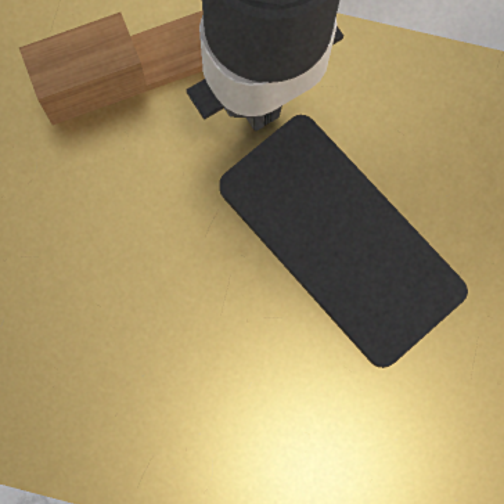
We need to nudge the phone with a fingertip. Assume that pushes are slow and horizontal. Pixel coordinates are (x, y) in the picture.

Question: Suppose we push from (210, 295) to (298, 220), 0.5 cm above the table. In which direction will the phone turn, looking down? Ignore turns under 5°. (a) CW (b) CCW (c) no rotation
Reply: a
